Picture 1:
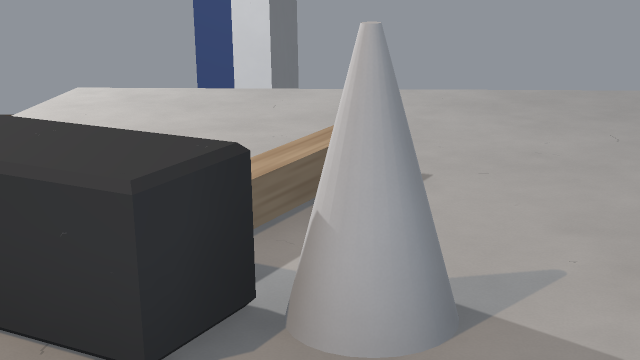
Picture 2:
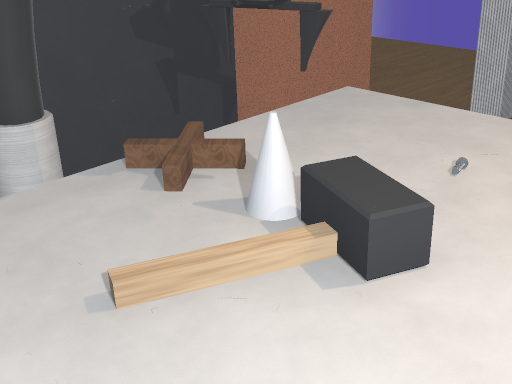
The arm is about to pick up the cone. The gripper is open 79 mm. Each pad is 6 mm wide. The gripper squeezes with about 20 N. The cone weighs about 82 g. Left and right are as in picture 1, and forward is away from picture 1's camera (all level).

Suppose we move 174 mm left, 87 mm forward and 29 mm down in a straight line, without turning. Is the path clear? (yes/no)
yes
